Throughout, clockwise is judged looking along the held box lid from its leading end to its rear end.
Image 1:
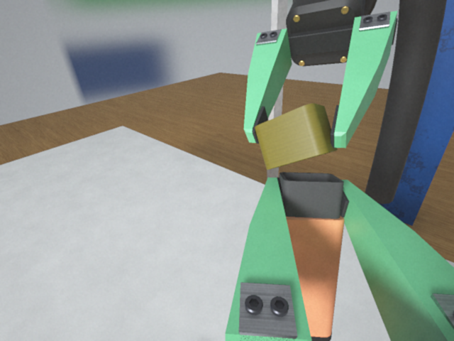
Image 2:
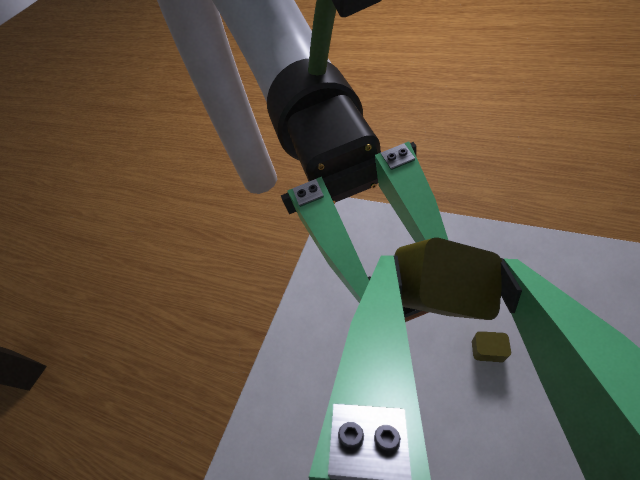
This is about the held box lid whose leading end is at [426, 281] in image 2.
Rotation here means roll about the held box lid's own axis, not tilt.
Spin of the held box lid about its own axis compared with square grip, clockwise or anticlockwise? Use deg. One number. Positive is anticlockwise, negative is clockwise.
8.8

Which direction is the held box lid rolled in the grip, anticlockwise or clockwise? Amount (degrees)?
anticlockwise, 8.8°
